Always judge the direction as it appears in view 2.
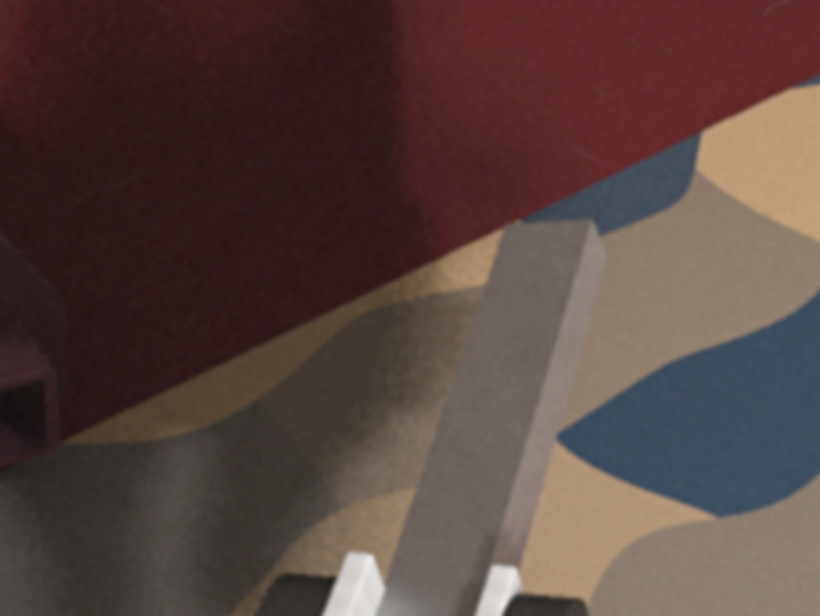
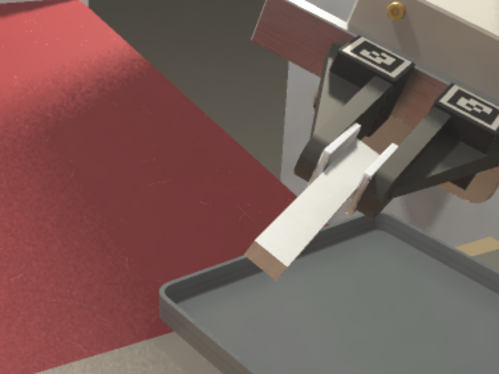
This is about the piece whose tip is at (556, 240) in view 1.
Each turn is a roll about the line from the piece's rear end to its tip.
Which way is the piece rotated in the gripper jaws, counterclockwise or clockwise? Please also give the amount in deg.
10° clockwise
